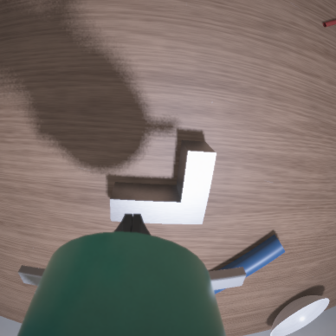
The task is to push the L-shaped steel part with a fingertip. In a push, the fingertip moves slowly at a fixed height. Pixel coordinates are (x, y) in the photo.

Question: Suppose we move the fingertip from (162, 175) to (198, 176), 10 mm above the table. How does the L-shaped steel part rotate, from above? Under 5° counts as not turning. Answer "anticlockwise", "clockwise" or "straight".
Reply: clockwise
